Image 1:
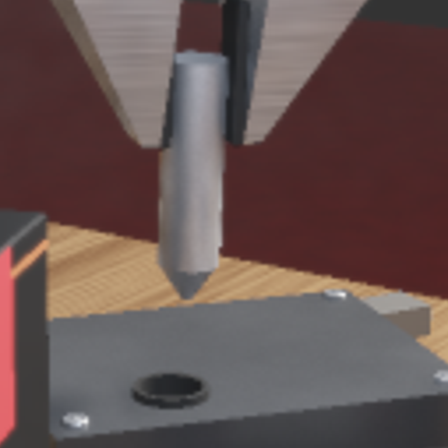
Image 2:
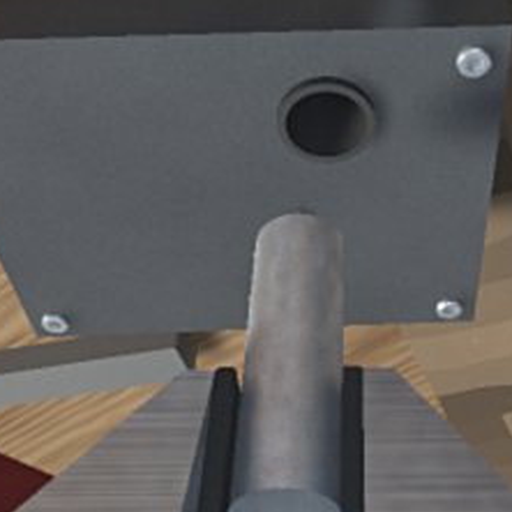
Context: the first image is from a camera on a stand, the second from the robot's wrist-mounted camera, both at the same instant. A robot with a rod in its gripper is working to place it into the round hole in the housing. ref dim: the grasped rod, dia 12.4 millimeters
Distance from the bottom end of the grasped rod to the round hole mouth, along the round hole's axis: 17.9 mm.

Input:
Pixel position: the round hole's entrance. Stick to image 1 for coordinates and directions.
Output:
(170, 385)
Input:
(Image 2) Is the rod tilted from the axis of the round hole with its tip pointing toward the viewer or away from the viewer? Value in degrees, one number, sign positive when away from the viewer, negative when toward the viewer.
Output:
1
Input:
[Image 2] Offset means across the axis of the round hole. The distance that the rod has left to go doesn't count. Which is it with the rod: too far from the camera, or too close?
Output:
Too far from the camera, 1.8 mm.
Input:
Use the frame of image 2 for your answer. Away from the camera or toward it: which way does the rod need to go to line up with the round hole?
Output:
toward
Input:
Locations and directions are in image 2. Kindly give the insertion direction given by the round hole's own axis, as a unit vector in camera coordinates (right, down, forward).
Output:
[-0.04, -0.76, 0.65]
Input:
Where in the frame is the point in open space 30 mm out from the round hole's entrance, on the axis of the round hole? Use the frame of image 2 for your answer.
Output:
(328, 262)
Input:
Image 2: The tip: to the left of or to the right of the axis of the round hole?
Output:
Left
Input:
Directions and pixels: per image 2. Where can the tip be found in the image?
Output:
(302, 210)
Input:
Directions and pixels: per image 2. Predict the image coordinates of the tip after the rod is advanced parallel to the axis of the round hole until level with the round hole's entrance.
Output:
(303, 133)
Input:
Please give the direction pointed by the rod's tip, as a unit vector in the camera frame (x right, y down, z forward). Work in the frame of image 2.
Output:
[-0.02, -0.74, 0.67]
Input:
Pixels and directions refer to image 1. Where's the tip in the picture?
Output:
(186, 297)
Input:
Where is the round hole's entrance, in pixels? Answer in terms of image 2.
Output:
(326, 125)
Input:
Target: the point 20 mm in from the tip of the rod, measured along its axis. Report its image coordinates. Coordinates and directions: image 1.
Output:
(190, 203)
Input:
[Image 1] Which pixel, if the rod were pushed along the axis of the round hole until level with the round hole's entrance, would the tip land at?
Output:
(185, 381)
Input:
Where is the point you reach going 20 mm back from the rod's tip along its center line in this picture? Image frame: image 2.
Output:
(296, 313)
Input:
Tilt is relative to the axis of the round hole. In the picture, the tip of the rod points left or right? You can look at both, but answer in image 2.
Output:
right
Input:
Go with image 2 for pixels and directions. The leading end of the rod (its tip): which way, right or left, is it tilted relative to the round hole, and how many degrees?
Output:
Right, 2°
